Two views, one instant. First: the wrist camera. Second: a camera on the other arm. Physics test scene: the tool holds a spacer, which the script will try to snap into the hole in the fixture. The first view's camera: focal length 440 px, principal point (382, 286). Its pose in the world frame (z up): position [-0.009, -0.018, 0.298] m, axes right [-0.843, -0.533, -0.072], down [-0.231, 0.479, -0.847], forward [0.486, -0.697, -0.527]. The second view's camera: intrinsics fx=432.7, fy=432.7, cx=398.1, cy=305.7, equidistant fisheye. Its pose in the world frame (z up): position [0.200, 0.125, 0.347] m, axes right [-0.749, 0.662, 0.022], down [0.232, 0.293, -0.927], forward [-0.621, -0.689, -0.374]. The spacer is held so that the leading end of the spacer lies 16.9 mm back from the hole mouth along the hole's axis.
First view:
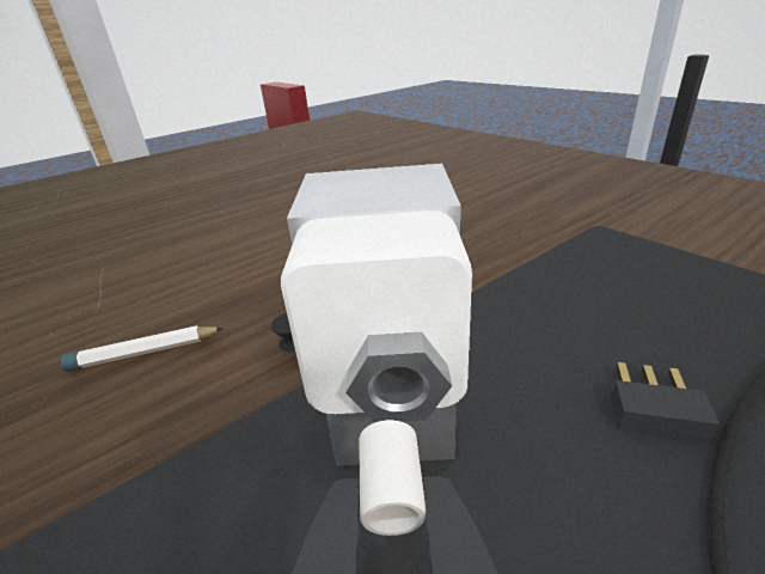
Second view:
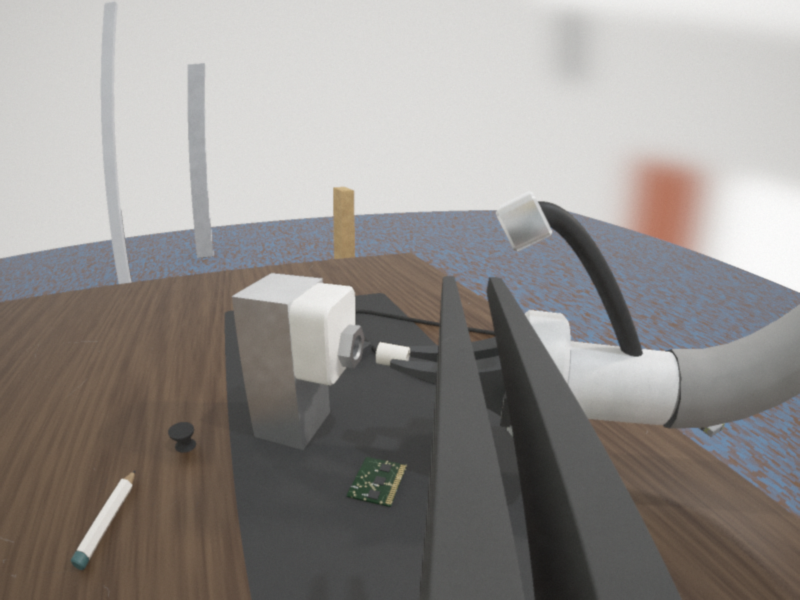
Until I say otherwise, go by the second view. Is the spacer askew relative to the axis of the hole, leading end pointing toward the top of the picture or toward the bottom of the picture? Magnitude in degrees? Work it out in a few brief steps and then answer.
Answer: Leading end at (378, 352)
20 mm back along its center line: (407, 358)
If it were straight, that would be at (407, 357)
The difference has a component of 0.9 px toward the bottom of the picture
At about 1.48 px/mm, that's 0.9 / 1.48 = 0.6 mm
Its rear end leans asin(0.6 / 20) = 2° that way, so its leading end points toward the top of the picture
Answer: Up, 2°
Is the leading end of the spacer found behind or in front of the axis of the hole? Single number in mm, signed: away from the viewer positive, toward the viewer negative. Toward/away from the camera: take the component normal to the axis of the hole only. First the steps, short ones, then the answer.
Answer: The second view: leading end at (378, 352), hole at (357, 347)
The first view: leading end at (387, 438), hole at (398, 389)
Let g be the gap along the axis, d the offset away from the second view's camera, and s the offset downward in the second view
s ≈ 1.6 mm
In the second view it looks 15.0 mm out along the axis: 0.95 g + 0.32 d = 15.0
In the first view it looks -3.5 mm across the axis (right is positive): 0.88 d - 0.48 s = -3.5
Solving: g = 16.8 mm, d = -3.1 mm
Answer: -3.1
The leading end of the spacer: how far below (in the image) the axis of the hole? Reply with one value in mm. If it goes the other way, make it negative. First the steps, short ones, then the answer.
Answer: Leading end at (378, 352), hole at (357, 347)
Gap along the axis ≈ 16.9 mm
Pushed straight in, it lands at (355, 349)
Its miss has a component of 2.3 px toward the bottom of the picture
Scale that way ≈ 1.43 px/mm
Offset = 2.3 / 1.43 = 1.6 mm
Answer: 1.6
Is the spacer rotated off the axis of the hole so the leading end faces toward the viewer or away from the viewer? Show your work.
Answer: If it were straight, the spacer would be seen about 74° from end-on
It's seen about 78° from end-on
Its rear end leans 78 - 74 = 4° away from the viewer, so its leading end points toward the viewer
Answer: Toward
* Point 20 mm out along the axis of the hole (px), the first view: (402, 448)
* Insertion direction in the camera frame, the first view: [-0.01, -0.53, 0.85]
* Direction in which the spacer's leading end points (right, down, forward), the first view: [-0.05, -0.57, 0.82]
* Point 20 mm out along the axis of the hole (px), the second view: (384, 351)
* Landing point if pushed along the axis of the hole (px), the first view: (386, 390)
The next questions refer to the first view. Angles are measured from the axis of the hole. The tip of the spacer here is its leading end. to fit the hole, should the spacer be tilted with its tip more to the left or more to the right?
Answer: right
